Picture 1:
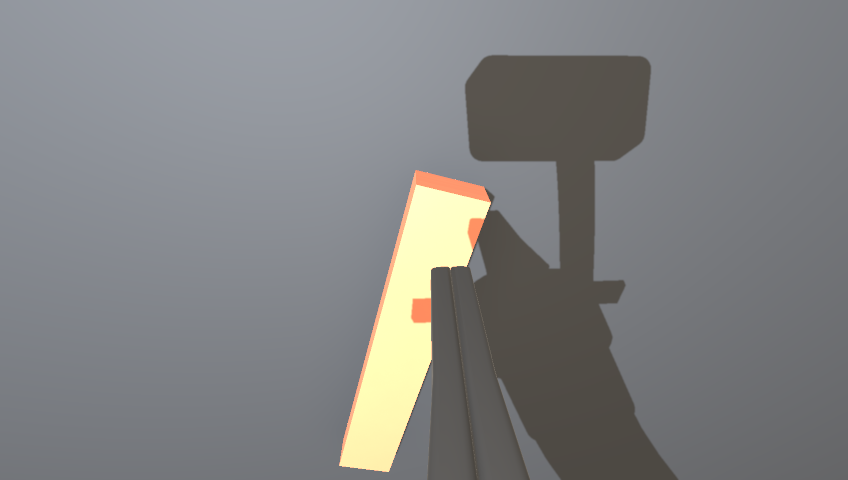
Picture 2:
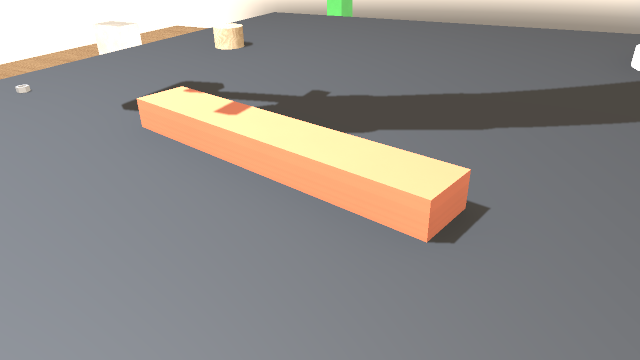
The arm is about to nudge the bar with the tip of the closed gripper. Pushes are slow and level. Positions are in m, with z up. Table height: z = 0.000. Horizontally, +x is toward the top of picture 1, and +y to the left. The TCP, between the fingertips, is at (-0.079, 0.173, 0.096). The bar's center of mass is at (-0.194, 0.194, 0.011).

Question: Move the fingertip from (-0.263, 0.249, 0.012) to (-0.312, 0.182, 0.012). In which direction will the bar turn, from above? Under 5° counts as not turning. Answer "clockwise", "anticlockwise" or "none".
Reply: anticlockwise
